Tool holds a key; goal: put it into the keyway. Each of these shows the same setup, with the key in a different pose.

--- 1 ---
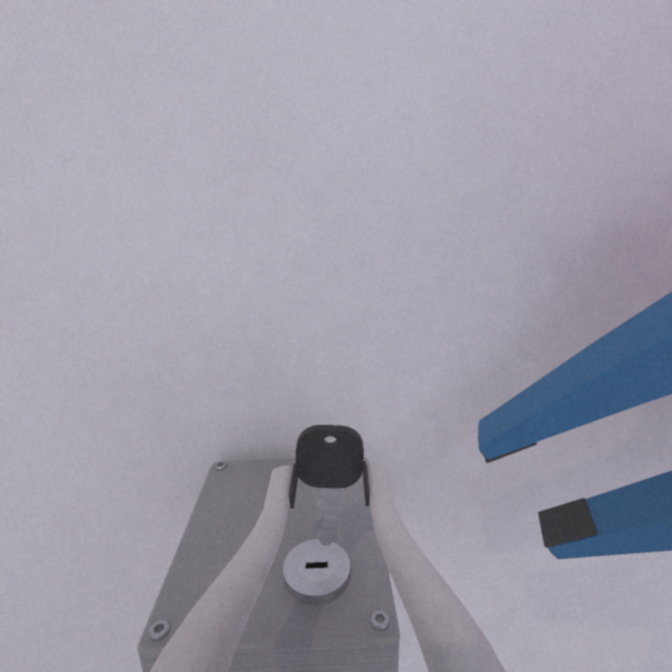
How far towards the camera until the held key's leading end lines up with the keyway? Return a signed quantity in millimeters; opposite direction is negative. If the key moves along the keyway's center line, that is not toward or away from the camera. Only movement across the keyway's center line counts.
-0.4
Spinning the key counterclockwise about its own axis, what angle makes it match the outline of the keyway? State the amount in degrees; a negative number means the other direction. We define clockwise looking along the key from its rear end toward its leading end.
2
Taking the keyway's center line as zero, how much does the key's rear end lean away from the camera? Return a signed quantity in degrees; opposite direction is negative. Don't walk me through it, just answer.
-1
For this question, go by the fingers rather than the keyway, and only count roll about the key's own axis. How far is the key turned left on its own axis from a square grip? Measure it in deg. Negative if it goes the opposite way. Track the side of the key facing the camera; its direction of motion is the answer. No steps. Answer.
0
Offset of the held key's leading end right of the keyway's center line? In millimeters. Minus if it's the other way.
3.3
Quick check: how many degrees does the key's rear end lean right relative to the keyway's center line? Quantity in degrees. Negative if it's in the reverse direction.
3
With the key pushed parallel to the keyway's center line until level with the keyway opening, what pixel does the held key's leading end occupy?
(326, 565)

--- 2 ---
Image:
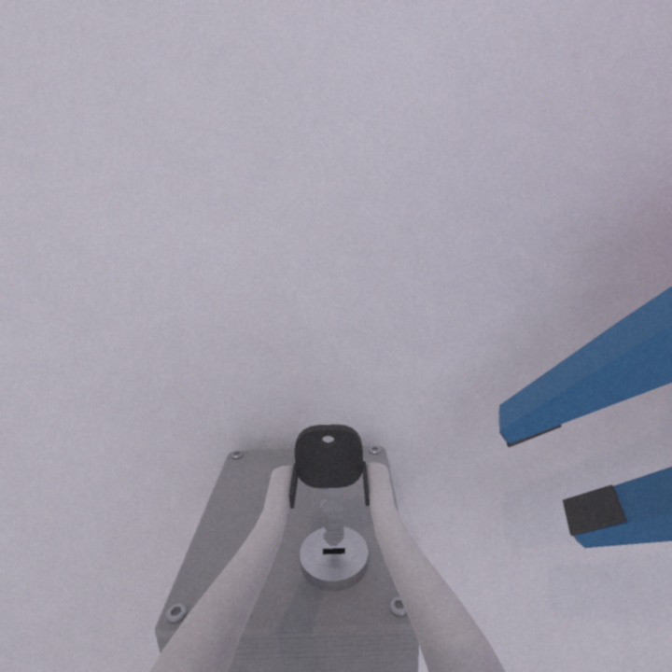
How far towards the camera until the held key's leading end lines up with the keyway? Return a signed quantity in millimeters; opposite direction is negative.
0.0
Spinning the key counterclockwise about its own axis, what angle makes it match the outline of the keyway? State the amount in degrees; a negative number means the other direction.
0
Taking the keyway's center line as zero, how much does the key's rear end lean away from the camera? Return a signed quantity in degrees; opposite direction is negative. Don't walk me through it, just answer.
0
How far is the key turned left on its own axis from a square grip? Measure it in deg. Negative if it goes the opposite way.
0
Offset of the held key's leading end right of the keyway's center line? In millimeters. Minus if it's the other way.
0.0
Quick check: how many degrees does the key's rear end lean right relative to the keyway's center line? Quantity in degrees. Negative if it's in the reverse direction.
0
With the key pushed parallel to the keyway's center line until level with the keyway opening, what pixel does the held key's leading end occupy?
(333, 551)
